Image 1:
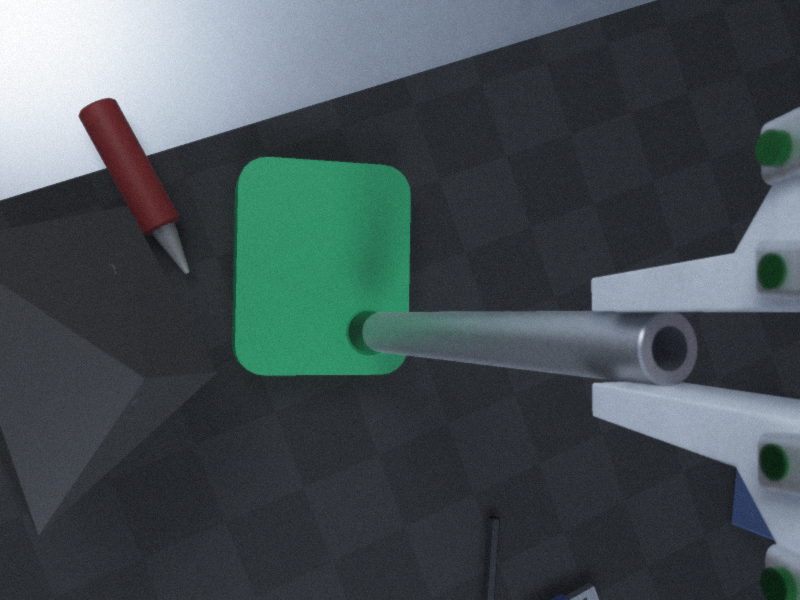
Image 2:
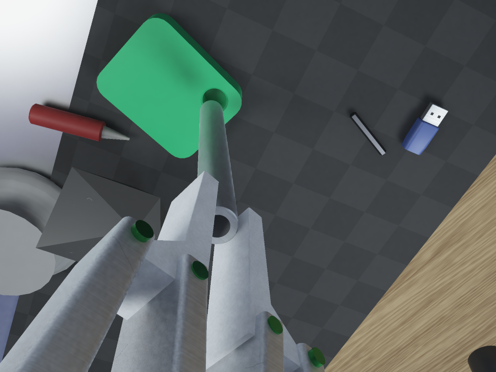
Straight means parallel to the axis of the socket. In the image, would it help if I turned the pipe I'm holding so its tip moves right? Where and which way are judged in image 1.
Yes
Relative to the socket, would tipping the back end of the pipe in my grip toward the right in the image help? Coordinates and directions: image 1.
No
